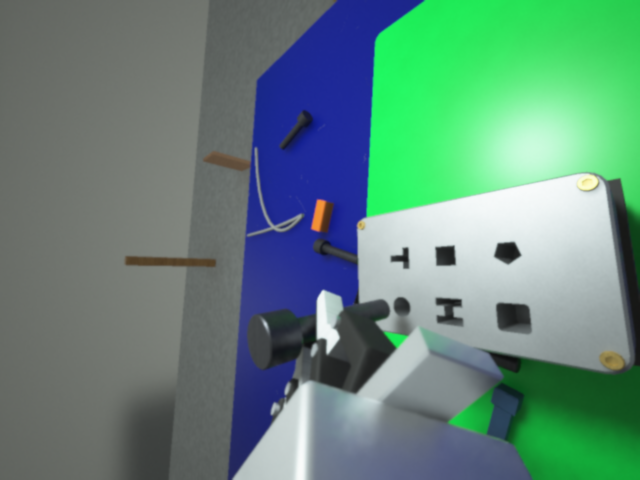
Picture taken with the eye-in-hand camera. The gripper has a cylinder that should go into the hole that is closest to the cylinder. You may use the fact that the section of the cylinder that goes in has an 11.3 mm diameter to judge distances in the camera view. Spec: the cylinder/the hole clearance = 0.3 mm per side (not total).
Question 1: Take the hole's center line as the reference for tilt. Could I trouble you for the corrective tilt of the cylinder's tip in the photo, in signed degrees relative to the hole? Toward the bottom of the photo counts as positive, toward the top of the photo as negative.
+4°
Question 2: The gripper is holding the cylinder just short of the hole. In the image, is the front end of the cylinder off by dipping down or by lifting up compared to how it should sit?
up
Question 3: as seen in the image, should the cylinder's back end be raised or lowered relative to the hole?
it should be raised.
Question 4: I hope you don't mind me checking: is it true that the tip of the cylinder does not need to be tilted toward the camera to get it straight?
Yes
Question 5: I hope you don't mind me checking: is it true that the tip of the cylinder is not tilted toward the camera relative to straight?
No
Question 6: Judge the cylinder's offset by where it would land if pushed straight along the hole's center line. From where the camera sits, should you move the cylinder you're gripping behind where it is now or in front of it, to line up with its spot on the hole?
In front
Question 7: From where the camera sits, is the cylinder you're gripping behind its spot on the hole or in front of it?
Behind
